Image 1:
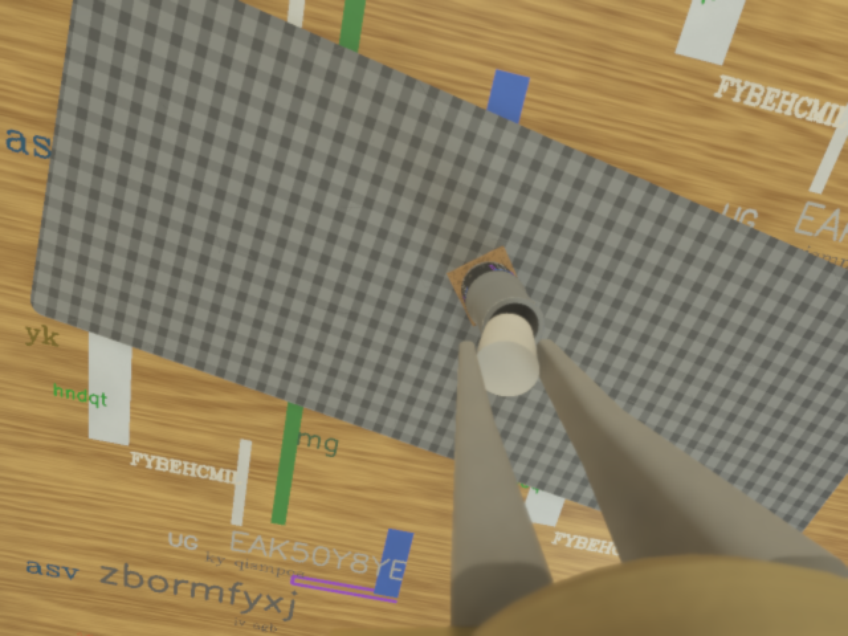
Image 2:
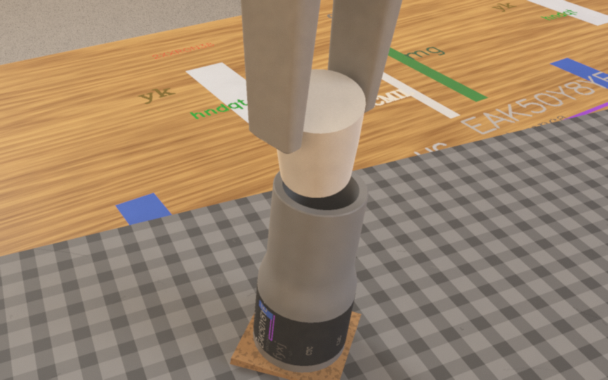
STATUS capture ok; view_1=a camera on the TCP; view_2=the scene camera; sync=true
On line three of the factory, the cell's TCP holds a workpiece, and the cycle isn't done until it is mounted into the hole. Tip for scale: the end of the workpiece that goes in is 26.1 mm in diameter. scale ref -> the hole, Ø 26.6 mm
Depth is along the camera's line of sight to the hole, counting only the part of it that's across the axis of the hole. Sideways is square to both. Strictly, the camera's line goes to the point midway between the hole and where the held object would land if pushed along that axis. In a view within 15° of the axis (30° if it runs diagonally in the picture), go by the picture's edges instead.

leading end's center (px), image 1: (507, 335)
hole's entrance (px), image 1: (513, 327)
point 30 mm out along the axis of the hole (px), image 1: (529, 351)
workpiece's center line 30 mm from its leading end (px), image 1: (505, 368)
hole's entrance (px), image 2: (321, 186)
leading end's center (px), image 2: (315, 169)
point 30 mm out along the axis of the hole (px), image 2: (332, 109)
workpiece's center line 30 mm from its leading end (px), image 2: (318, 102)
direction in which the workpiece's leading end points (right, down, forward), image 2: [-0.01, 0.64, 0.77]
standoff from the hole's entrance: 0.91 cm
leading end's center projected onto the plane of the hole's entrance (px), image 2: (312, 192)
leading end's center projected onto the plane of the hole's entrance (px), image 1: (504, 328)
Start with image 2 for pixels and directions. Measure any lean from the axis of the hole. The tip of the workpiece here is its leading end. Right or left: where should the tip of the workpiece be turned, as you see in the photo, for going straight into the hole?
left
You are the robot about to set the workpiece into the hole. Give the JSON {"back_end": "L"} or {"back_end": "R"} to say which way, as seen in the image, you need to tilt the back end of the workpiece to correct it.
{"back_end": "R"}
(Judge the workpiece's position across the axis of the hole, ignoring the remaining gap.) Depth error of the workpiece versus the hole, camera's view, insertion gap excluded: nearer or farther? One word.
nearer
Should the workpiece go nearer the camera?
No
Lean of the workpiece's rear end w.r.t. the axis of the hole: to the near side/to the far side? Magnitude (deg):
near side, 15°
